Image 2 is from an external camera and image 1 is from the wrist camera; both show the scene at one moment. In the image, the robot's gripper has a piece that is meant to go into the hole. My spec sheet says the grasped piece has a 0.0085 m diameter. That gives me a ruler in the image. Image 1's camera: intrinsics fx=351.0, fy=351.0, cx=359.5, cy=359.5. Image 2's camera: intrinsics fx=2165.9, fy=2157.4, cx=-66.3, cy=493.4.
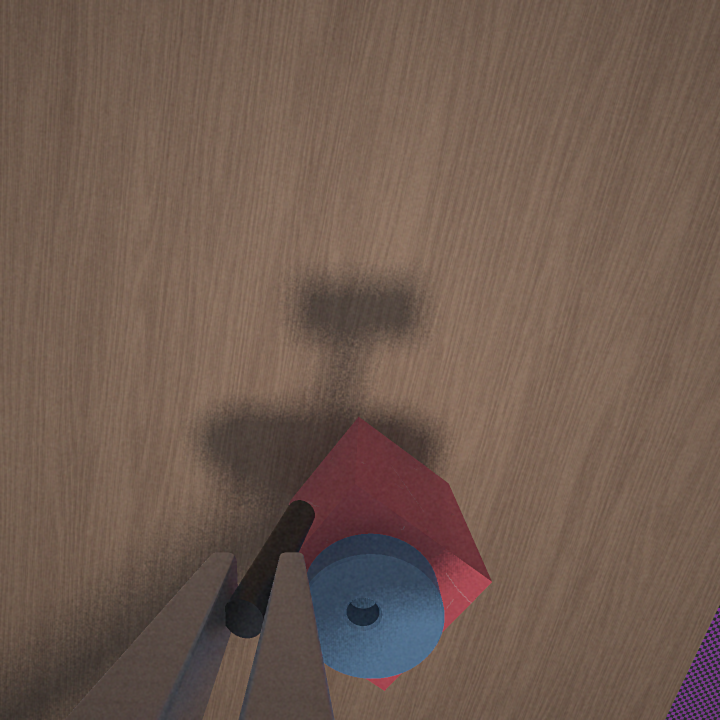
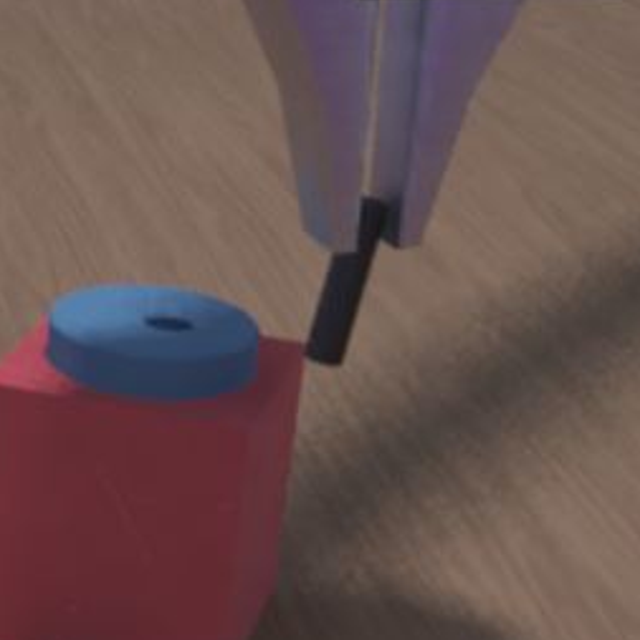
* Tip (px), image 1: [300, 513]
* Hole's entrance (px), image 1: [362, 614]
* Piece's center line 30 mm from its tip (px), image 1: [255, 596]
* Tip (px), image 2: [323, 358]
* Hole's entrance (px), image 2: [169, 321]
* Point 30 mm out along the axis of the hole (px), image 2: [183, 193]
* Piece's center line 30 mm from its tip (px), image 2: [361, 225]
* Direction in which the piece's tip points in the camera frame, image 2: [-0.20, 0.90, 0.40]
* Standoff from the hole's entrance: 0.0049 m
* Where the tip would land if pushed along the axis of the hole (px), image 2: [320, 380]
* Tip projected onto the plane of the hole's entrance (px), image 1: [303, 503]
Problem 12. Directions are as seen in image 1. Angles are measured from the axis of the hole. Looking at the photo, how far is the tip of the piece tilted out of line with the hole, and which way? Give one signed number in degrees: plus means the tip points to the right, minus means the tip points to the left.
8°
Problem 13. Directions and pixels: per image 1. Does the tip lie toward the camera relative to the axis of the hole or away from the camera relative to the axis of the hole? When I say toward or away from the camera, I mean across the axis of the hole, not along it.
Toward
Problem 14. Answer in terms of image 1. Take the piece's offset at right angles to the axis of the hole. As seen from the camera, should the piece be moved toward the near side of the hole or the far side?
far
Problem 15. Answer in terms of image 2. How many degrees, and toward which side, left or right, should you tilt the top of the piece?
8 degrees, left
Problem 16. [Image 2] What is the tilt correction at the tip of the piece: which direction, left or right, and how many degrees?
Right, 8°
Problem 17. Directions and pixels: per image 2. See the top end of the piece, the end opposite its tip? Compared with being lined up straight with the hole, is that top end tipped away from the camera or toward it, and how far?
Away from the camera, 2 degrees.
